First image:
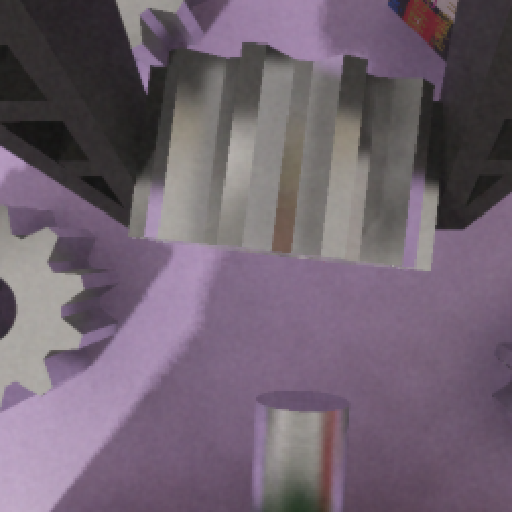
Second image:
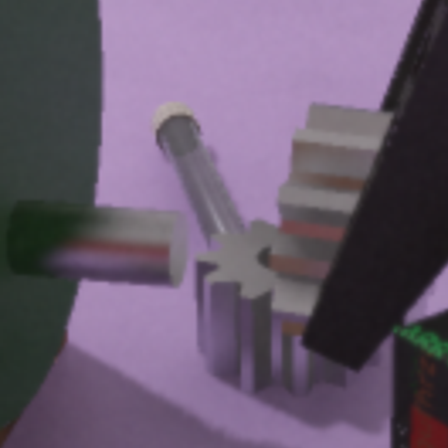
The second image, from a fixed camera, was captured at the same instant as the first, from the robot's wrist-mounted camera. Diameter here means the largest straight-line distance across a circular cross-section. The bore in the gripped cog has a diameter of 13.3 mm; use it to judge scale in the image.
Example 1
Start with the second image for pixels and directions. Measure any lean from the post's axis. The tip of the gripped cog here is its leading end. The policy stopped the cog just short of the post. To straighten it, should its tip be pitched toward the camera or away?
Its tip should be pitched toward the camera.
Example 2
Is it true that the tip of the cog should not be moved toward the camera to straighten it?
No
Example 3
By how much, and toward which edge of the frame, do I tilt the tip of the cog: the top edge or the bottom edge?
4° toward the bottom edge
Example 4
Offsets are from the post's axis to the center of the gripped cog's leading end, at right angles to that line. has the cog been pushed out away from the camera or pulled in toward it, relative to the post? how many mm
pushed out away from the camera, 0.9 mm
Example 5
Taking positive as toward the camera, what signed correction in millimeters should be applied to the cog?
+0.9 mm
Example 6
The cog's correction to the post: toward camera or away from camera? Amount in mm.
Toward camera, 0.9 mm.
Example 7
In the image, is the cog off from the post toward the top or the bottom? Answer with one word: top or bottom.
top
